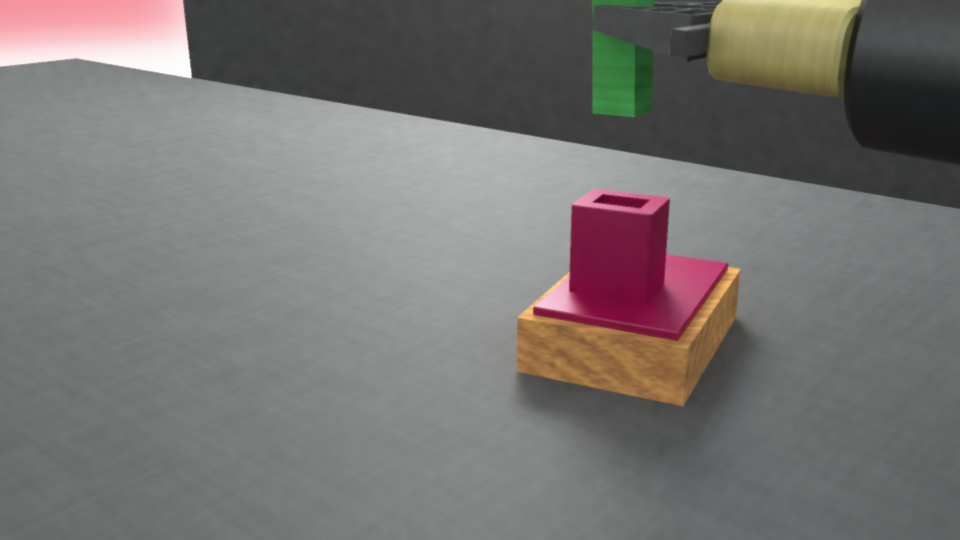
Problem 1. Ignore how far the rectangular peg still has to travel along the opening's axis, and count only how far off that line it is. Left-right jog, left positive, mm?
-1.3 mm

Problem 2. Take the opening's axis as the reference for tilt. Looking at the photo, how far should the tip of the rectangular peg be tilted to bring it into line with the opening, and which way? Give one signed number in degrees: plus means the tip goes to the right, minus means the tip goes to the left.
-2°
